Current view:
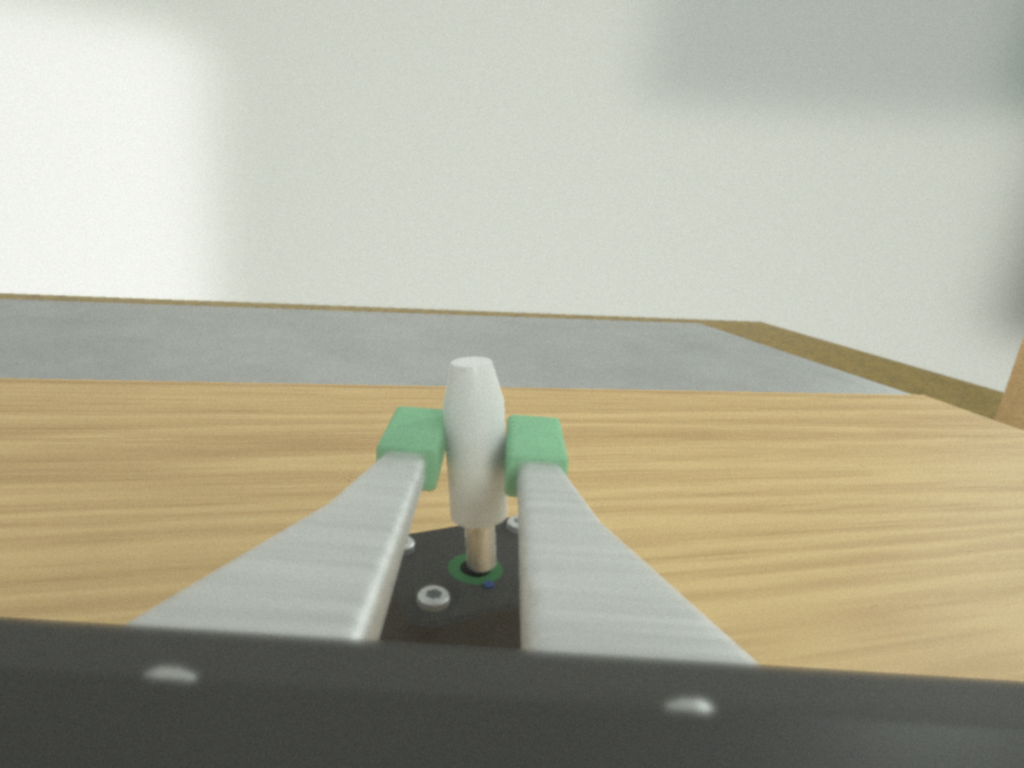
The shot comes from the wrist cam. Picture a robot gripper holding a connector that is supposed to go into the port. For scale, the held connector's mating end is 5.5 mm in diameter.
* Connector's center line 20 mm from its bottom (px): (476, 468)
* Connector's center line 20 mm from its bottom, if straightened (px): (492, 468)

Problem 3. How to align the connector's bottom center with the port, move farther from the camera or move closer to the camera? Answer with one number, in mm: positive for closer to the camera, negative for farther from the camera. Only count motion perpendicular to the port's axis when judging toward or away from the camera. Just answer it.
-3.6

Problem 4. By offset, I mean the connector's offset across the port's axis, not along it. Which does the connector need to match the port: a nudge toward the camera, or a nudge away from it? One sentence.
It needs a nudge away from the camera.
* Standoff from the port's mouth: 2.8 mm

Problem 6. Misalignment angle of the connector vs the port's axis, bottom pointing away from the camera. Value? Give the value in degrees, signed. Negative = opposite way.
0.5
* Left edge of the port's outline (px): (459, 566)
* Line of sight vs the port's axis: 57.0°
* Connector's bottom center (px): (481, 566)
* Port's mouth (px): (475, 568)
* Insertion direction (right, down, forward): [-0.11, 0.95, 0.28]

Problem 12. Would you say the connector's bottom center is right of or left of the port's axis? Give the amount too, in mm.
1.2 mm right

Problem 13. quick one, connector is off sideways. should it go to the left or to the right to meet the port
to the left

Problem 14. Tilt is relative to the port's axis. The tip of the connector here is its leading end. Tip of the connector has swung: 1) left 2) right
2

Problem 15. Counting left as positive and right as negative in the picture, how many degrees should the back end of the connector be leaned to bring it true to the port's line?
-7.9°
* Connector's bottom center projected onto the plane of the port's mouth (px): (480, 579)

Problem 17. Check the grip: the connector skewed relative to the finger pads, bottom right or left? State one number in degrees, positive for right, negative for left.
6.4
